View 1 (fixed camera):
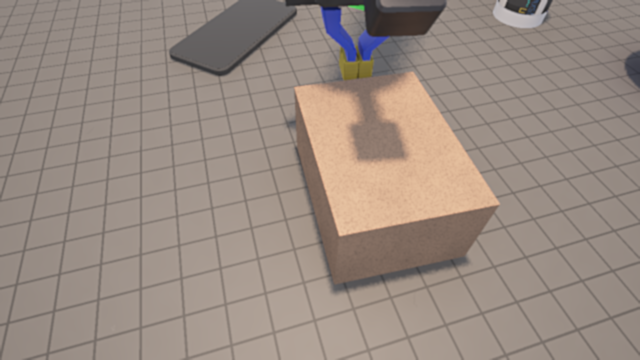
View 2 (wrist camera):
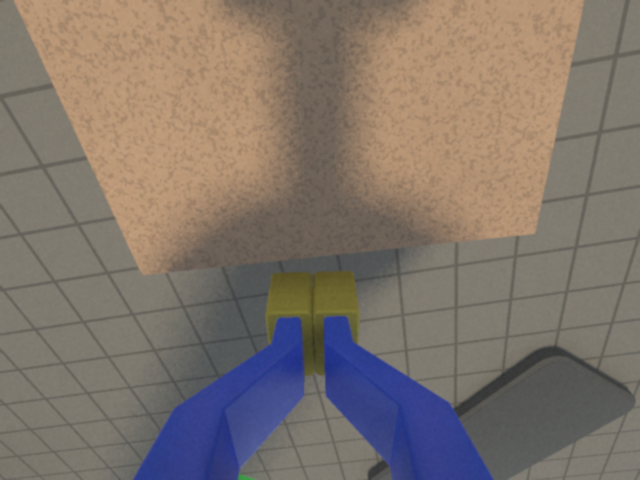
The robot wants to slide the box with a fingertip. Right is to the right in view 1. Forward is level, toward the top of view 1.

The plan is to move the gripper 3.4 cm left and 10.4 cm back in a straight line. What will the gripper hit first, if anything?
The box
